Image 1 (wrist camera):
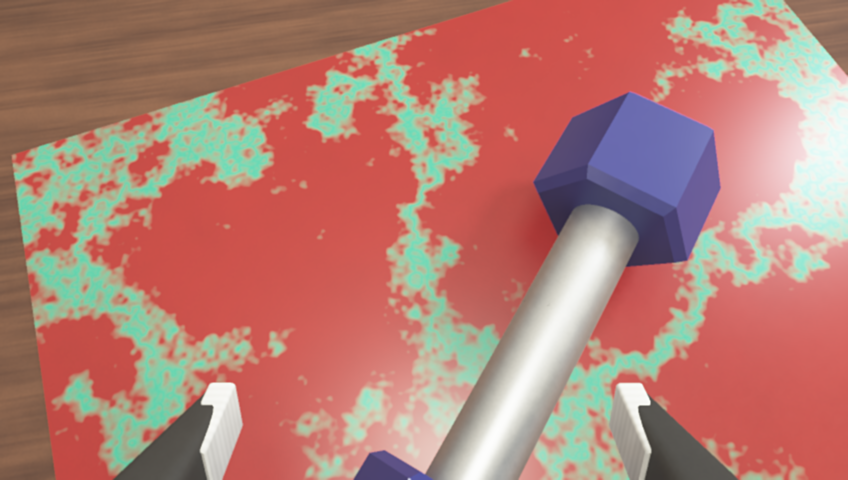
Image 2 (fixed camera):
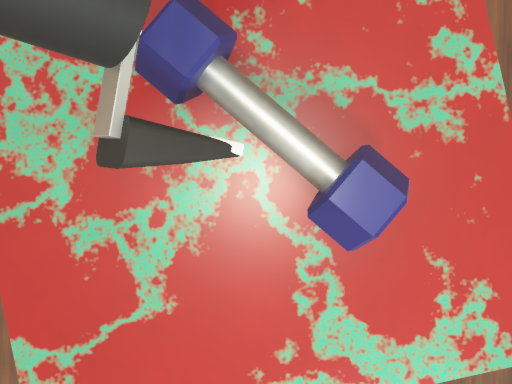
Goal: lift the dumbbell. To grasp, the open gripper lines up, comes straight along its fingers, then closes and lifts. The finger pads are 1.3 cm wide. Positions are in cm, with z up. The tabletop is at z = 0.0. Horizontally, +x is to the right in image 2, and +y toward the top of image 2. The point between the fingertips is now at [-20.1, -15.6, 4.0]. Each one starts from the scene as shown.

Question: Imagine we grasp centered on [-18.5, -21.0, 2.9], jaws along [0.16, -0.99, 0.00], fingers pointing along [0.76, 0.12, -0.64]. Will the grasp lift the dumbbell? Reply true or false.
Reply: false

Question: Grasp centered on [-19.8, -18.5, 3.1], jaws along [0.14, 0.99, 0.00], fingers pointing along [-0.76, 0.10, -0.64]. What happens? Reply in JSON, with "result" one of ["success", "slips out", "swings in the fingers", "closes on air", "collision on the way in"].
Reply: {"result": "slips out"}

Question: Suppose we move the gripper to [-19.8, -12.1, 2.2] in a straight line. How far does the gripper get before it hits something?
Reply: About 2.0 cm
